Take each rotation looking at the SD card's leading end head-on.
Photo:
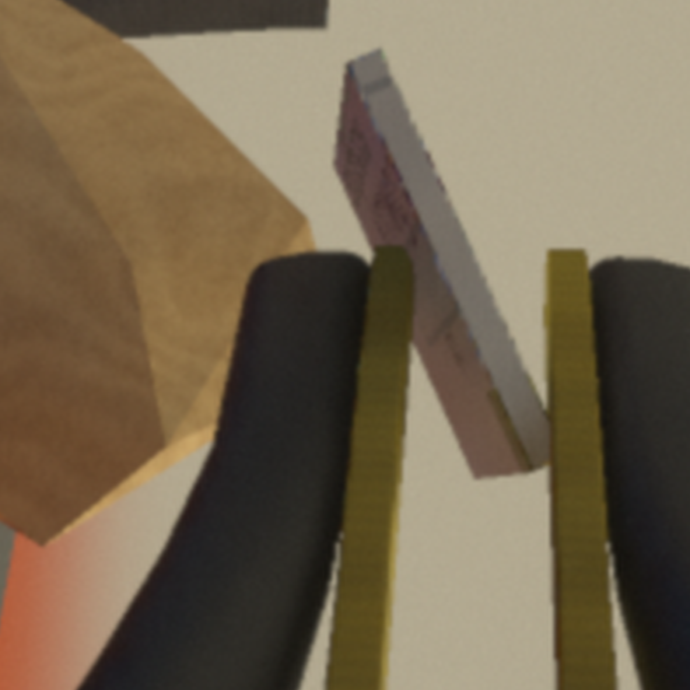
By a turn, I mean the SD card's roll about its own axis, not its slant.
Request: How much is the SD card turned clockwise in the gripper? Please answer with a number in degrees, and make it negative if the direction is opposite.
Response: 25.7
